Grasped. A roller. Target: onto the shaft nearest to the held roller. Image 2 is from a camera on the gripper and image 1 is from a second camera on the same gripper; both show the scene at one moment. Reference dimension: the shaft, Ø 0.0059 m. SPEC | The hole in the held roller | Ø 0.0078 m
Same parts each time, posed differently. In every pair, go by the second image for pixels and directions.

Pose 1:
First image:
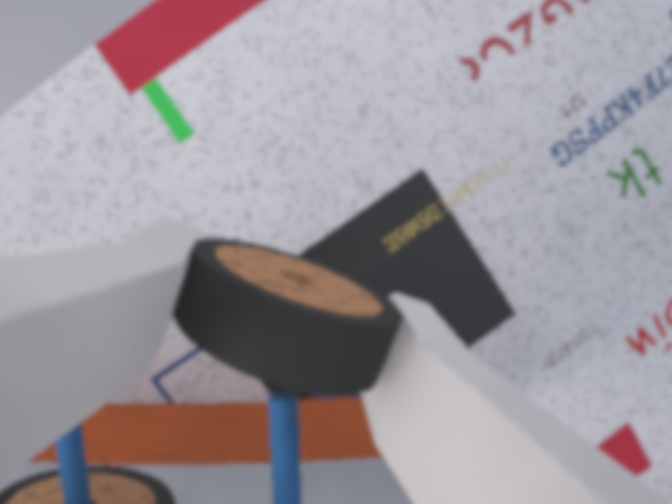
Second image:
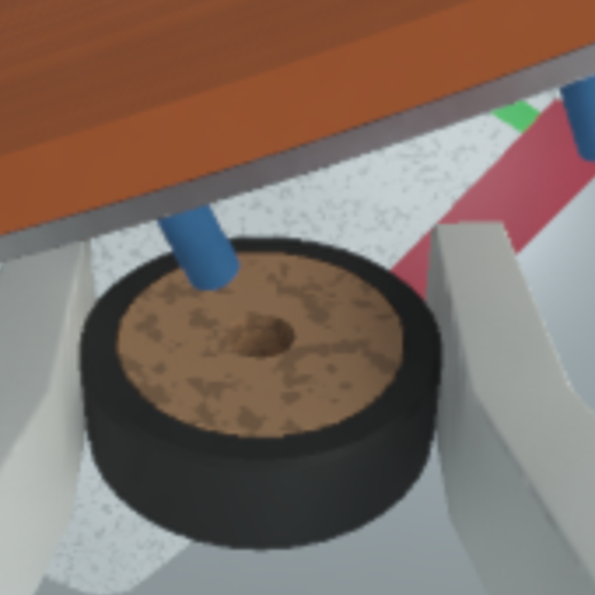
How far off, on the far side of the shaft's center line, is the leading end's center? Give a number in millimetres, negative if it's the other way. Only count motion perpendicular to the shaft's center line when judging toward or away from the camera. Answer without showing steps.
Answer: -0.6
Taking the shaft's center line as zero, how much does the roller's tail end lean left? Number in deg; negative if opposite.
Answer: 21
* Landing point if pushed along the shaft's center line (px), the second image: (227, 275)
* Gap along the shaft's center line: 9.9 mm

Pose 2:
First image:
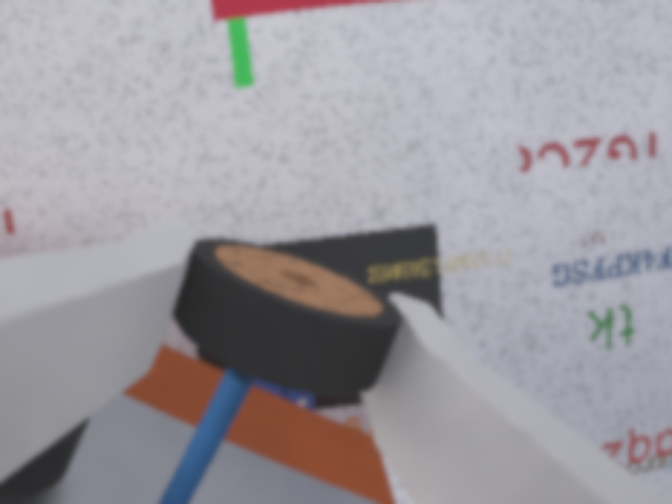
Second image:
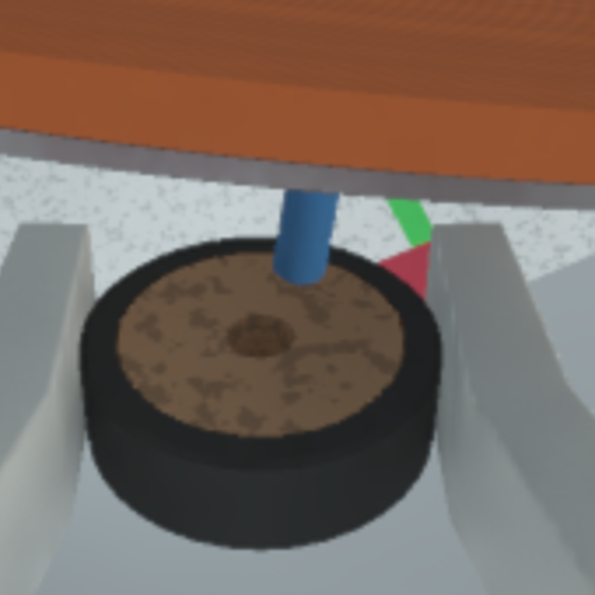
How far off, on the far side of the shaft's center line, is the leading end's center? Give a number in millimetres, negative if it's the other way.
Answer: -1.8
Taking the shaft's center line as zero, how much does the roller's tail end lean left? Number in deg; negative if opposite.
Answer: -7
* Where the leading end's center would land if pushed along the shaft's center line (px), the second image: (270, 278)
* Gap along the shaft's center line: 8.5 mm

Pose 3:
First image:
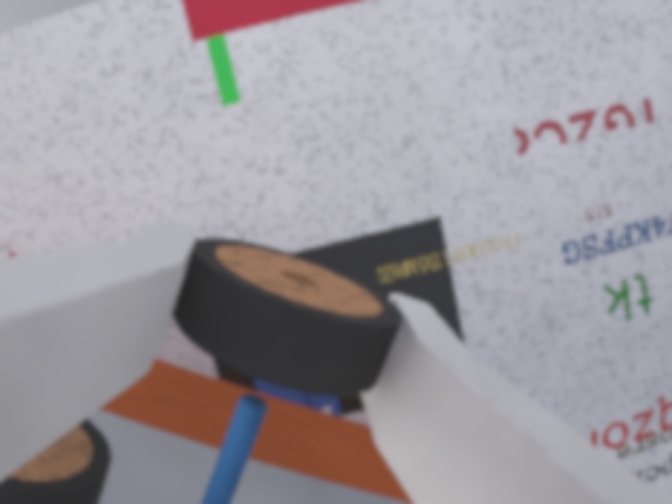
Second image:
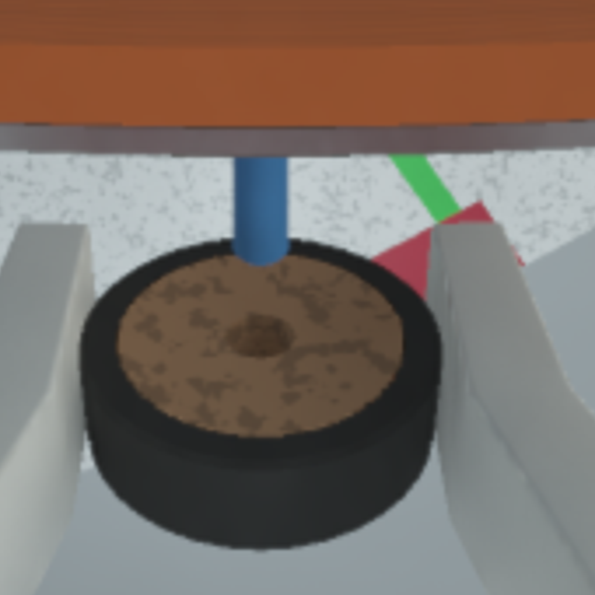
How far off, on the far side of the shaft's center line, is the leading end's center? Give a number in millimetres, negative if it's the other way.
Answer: 0.0
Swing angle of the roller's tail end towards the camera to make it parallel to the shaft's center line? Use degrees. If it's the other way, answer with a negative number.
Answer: 0
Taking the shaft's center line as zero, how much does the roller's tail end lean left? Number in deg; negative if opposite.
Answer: 0
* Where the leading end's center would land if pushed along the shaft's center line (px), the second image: (260, 253)
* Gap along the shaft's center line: 11.9 mm

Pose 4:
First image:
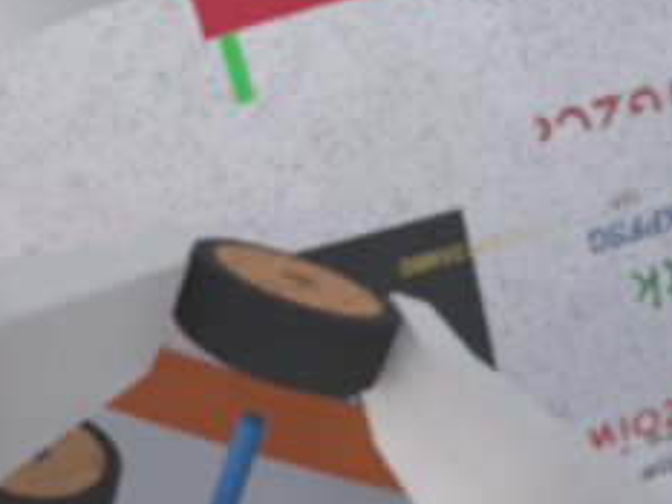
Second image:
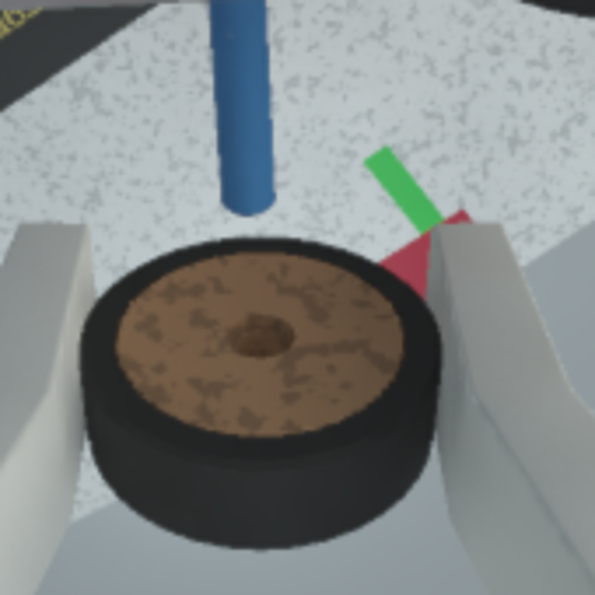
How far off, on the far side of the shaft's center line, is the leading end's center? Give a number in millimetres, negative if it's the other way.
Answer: -0.8
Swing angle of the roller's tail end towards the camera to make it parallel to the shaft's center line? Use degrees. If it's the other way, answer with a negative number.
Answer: 5
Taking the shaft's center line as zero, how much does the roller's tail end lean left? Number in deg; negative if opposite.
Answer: 2
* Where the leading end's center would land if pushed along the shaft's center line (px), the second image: (253, 210)
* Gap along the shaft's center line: 16.8 mm

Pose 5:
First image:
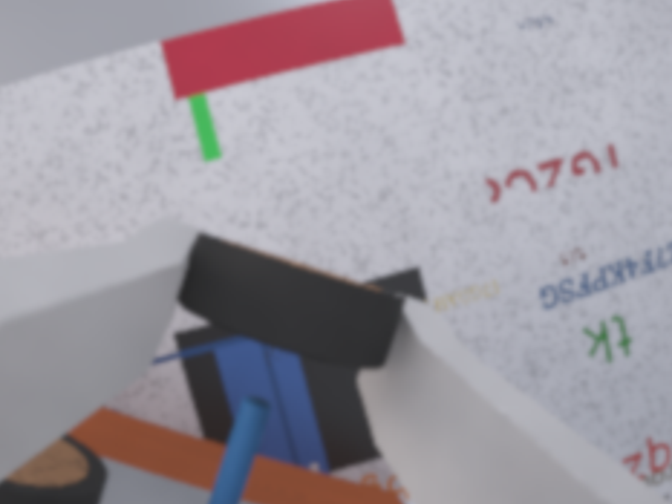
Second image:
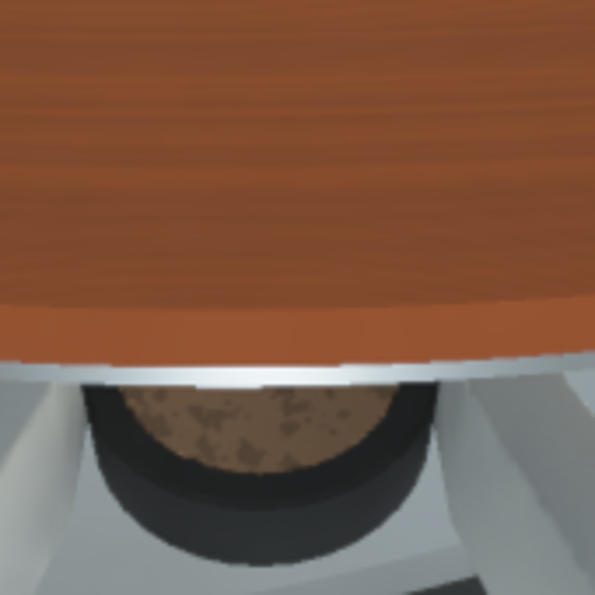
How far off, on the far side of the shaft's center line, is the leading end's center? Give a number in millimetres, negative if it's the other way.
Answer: -0.5
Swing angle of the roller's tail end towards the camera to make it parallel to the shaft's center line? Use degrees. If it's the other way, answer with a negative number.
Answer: 0
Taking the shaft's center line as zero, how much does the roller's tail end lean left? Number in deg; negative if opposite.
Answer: 0
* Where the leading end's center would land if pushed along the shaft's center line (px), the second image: (258, 280)
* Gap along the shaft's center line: 13.2 mm
